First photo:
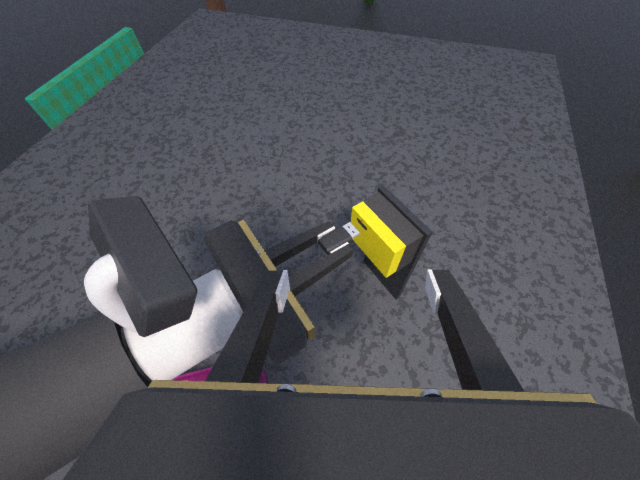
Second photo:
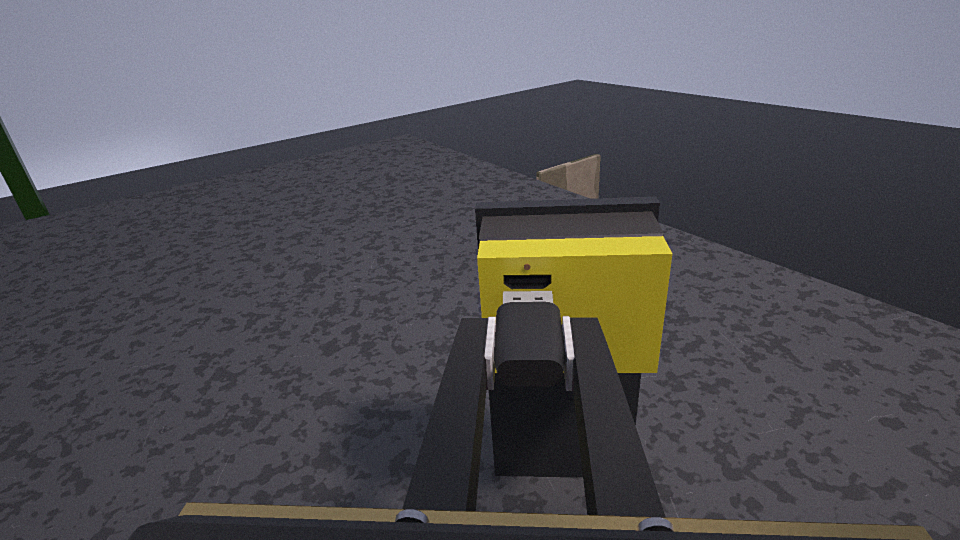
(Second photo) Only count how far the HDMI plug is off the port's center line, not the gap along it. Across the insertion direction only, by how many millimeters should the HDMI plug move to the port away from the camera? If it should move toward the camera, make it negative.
-0.9 mm
